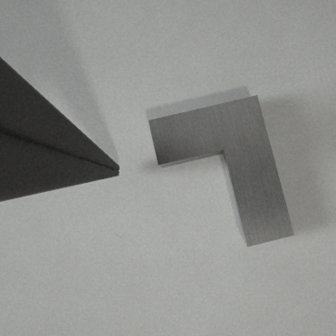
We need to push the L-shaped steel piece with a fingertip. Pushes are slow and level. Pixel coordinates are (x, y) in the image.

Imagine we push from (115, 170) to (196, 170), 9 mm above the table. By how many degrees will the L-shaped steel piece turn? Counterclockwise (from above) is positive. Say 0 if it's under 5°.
0
